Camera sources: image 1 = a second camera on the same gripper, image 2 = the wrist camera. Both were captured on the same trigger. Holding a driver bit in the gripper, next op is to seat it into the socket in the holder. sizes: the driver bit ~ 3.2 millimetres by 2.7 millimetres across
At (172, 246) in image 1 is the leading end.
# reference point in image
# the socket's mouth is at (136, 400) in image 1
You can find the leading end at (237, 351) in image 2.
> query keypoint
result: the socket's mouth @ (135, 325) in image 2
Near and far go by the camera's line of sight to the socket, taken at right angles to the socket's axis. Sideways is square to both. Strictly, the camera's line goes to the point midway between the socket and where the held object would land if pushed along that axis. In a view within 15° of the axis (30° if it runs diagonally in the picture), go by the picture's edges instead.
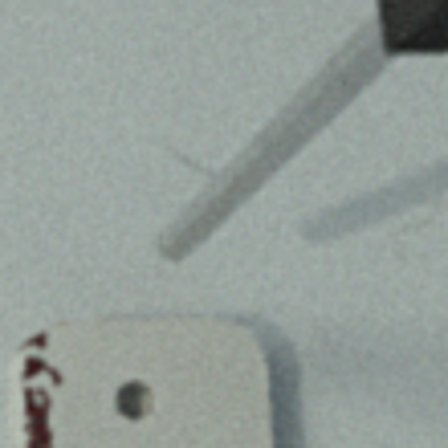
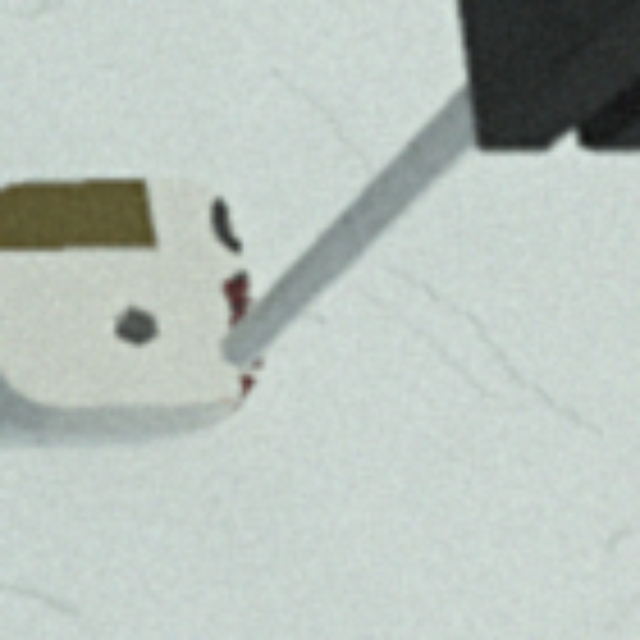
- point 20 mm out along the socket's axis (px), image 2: (213, 185)
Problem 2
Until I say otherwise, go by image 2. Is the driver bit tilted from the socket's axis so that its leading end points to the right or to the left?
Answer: left
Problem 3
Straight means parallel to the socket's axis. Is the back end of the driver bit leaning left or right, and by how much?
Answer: Right, 5°
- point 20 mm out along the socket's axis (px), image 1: (226, 370)
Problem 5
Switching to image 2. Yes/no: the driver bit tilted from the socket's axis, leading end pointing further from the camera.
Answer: yes
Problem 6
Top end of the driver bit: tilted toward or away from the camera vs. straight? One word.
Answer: toward
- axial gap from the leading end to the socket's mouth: 14.7 mm
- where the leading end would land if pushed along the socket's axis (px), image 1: (111, 279)
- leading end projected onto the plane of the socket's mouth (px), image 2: (176, 443)
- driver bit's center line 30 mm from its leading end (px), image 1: (335, 85)
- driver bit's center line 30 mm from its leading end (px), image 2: (419, 167)
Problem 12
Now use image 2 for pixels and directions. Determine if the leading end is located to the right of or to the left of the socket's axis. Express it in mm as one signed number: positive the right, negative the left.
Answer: 7.9
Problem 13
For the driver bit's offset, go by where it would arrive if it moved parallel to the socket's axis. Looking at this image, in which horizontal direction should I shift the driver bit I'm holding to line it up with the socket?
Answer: To the left.
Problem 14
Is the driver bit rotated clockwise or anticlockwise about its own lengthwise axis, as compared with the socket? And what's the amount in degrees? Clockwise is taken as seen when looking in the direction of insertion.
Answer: Unclear from this view: probably between 24° clockwise and 5° anticlockwise. A closer look or another angle would help.
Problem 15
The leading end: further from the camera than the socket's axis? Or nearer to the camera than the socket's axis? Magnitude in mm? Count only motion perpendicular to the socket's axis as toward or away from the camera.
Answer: nearer, 8.4 mm
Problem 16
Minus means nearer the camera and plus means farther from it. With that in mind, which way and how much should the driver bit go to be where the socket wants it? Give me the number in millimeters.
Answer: +8.4 mm
